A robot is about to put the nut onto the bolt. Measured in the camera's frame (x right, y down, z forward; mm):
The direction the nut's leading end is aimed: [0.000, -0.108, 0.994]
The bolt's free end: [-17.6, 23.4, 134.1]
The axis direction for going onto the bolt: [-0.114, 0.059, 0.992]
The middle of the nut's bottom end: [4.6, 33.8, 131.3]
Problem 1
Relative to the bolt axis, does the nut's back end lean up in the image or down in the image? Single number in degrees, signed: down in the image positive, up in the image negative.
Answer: +10
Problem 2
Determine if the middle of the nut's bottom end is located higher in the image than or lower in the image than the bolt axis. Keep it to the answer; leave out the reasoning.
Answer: Lower
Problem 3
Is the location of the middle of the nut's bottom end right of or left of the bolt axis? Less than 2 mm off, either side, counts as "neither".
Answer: Right
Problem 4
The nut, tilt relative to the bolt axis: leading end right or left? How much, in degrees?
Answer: 6 deg right
